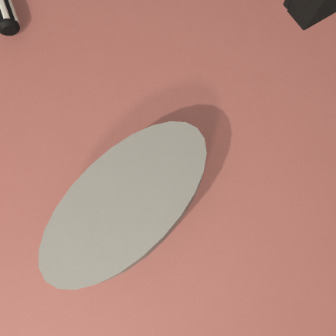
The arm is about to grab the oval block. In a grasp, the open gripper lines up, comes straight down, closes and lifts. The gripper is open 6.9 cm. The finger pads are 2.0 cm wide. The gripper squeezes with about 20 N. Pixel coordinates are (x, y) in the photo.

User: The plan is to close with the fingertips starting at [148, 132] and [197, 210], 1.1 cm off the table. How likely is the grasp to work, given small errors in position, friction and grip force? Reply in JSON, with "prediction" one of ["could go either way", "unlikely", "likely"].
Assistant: {"prediction": "likely"}
